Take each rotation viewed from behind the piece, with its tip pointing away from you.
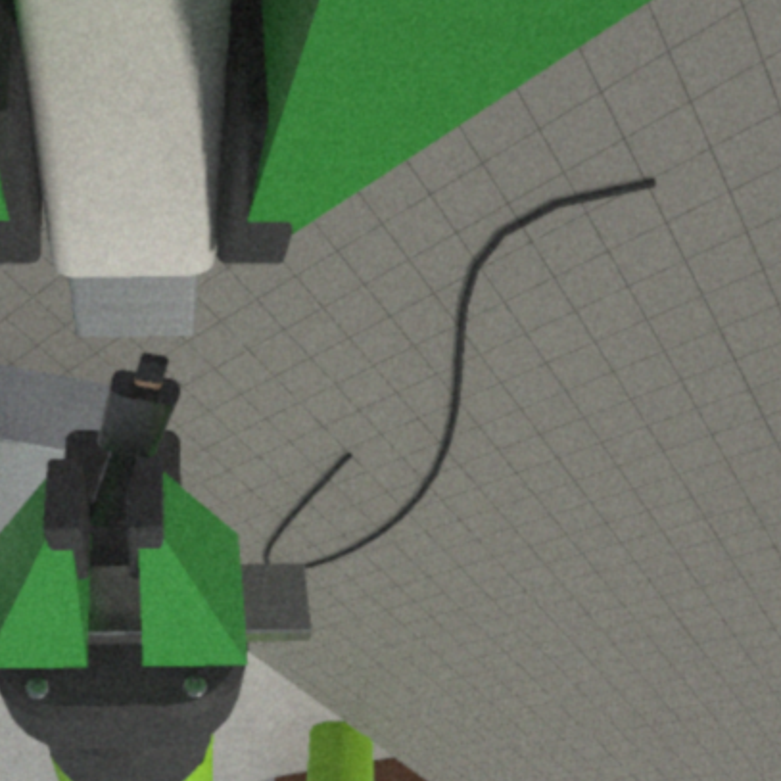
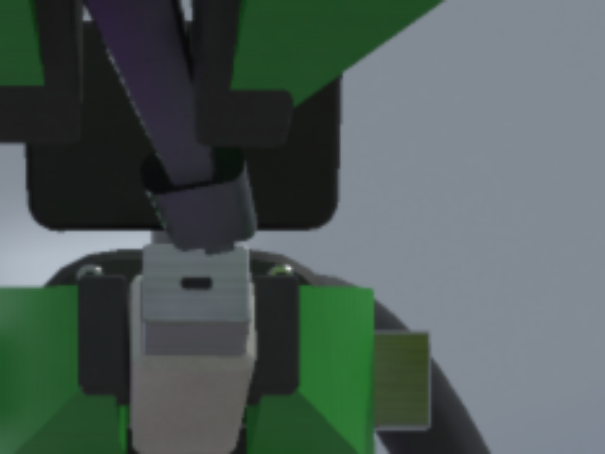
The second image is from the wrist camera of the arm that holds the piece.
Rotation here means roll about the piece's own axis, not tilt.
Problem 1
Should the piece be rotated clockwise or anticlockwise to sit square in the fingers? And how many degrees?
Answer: 8 deg clockwise

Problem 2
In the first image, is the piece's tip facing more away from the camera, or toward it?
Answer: Toward

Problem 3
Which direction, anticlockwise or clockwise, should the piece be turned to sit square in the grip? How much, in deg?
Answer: 8 deg clockwise
